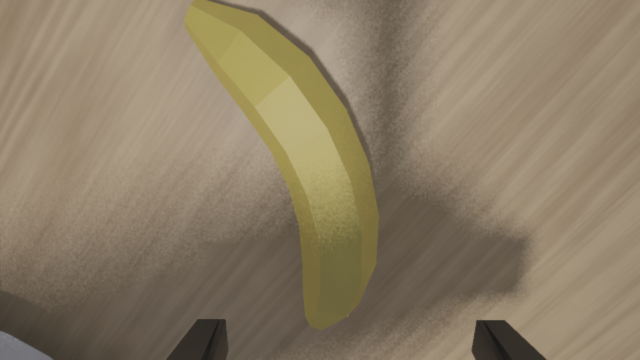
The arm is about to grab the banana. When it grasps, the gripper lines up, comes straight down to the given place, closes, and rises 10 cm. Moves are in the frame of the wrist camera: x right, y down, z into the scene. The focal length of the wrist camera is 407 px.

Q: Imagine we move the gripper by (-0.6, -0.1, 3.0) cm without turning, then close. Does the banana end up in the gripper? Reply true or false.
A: true

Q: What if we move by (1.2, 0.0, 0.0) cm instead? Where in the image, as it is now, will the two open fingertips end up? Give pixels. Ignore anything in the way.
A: (267, 334) and (513, 335)

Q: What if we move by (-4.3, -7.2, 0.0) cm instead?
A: (88, 103) and (334, 104)
